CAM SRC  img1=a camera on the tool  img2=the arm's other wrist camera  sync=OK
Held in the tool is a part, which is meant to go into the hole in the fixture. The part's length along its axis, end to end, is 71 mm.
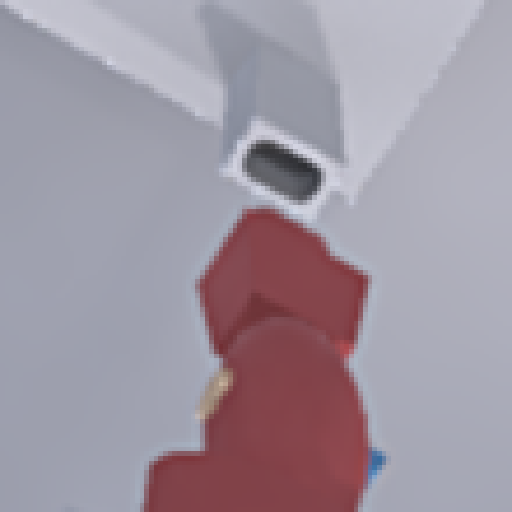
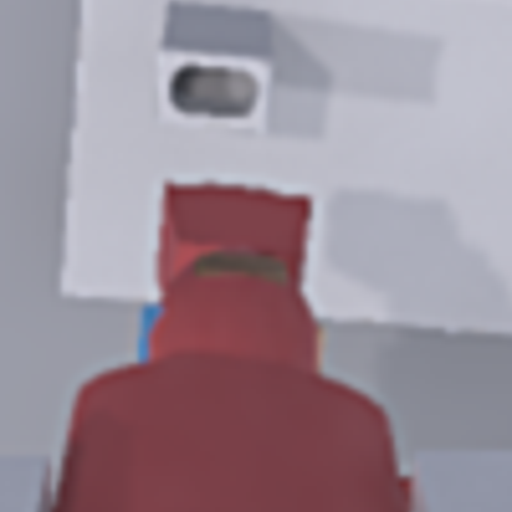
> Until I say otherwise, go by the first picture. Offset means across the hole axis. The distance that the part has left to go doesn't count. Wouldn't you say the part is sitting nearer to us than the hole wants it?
Yes

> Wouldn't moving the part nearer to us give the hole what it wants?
No
